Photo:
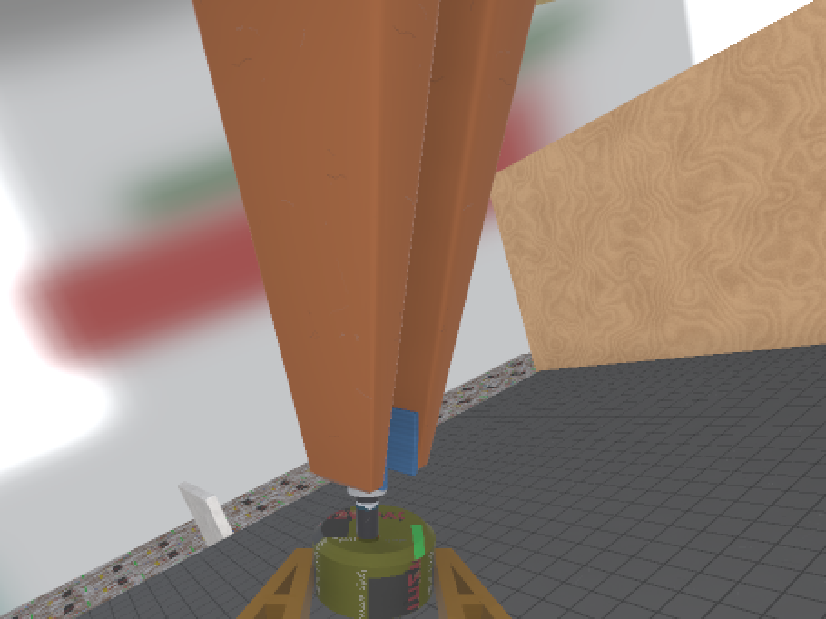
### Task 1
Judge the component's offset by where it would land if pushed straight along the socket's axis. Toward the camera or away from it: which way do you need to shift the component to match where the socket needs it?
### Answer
Away
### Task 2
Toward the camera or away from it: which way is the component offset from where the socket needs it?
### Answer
Toward
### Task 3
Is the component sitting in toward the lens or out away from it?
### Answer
in
